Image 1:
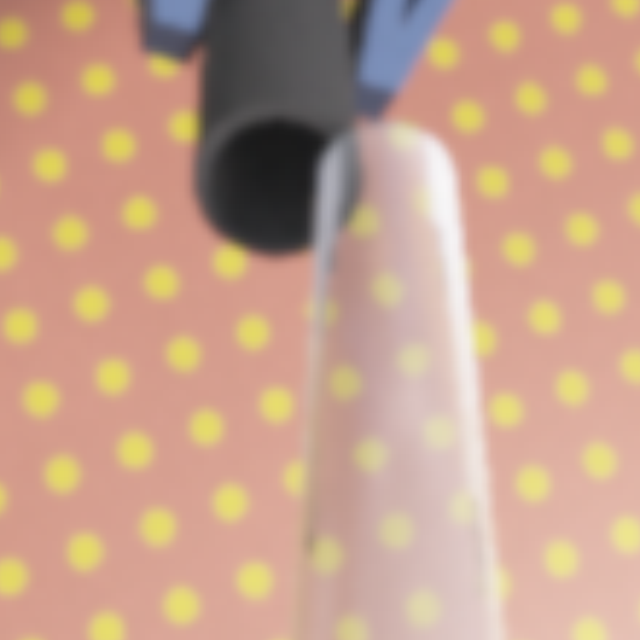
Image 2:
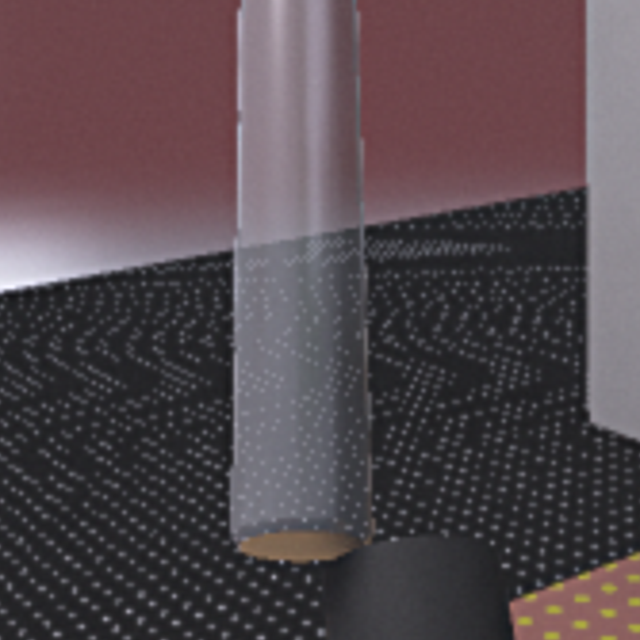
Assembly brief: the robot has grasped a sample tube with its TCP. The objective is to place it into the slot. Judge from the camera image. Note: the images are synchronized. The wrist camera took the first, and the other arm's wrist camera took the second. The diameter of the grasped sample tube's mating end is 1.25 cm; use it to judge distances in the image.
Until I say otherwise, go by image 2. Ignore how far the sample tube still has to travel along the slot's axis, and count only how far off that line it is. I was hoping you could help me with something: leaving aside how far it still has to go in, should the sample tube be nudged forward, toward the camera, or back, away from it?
back

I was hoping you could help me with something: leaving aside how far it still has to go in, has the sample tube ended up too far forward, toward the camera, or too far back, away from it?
forward

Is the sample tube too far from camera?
No

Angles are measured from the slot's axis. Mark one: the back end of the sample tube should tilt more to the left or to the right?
left

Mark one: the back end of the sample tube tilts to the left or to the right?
right

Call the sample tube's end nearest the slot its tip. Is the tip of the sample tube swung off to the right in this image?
No.

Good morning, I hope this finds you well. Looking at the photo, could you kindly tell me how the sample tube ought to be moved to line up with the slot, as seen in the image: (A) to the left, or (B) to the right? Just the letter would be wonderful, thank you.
B

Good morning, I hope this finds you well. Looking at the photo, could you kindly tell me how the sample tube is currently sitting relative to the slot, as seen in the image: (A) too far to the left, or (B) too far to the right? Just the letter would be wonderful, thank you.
A

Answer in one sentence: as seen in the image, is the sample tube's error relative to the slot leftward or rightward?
Its error is leftward.

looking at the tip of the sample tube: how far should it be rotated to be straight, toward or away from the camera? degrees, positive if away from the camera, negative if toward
-5°
